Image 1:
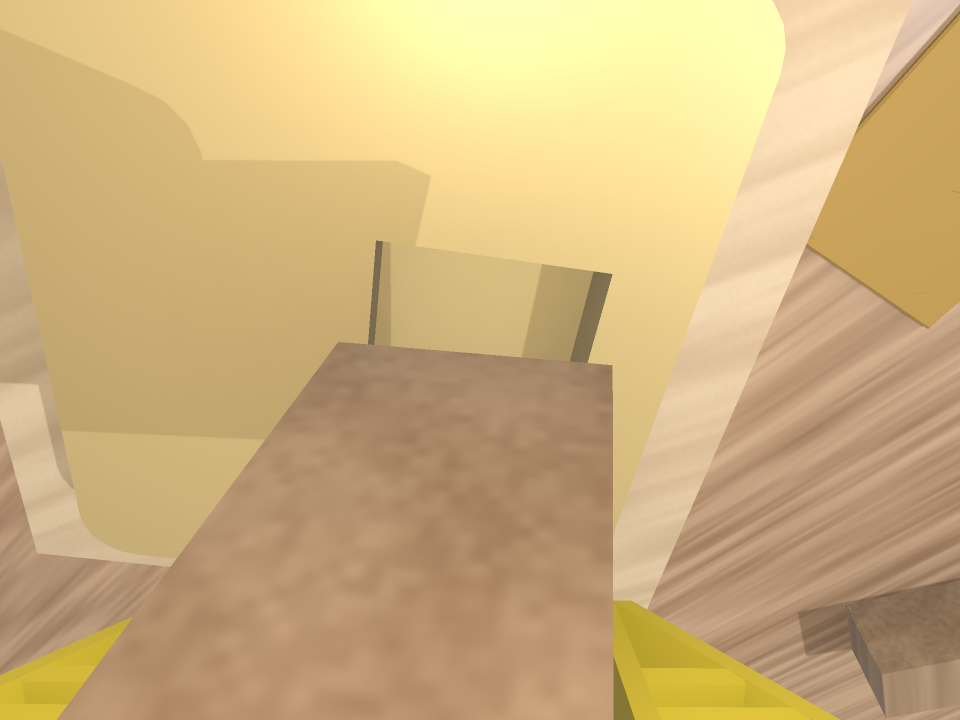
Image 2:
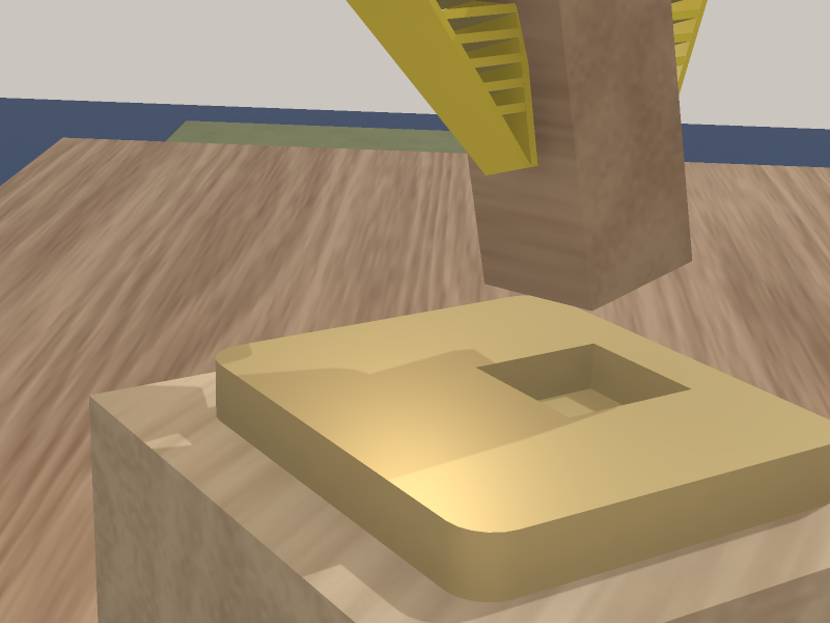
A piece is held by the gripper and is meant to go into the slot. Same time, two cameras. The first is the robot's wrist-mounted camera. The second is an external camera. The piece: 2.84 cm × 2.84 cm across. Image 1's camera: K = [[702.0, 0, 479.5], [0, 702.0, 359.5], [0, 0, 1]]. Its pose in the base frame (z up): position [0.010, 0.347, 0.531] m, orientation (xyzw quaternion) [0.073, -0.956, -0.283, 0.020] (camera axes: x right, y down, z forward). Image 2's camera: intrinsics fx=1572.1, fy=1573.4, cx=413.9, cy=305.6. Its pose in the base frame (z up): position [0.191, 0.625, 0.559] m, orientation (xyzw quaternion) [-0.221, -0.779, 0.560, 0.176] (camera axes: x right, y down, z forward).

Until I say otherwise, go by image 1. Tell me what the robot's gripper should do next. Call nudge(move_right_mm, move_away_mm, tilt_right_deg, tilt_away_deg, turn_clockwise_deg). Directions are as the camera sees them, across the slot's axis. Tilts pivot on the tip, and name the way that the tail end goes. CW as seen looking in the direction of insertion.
nudge(0.6, -0.2, 9, 4, 9)

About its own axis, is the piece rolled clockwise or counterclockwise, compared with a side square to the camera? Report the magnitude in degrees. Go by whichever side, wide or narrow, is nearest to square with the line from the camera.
counterclockwise, 13°
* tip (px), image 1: (471, 464)
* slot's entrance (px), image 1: (478, 357)
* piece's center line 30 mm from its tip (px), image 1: (402, 705)
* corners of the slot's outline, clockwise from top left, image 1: (375, 240), (612, 273), (562, 453), (361, 429)
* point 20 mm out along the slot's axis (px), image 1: (476, 451)
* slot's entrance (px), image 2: (582, 378)
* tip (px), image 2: (587, 272)
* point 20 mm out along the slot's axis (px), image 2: (588, 281)
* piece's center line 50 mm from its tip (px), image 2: (560, 17)
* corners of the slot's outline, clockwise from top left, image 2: (475, 367), (593, 343), (691, 389), (569, 417)
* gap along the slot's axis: 21.9 mm
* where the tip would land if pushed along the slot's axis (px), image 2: (580, 379)
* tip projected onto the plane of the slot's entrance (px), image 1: (473, 358)

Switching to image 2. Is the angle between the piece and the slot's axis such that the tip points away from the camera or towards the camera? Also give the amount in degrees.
away, 4°
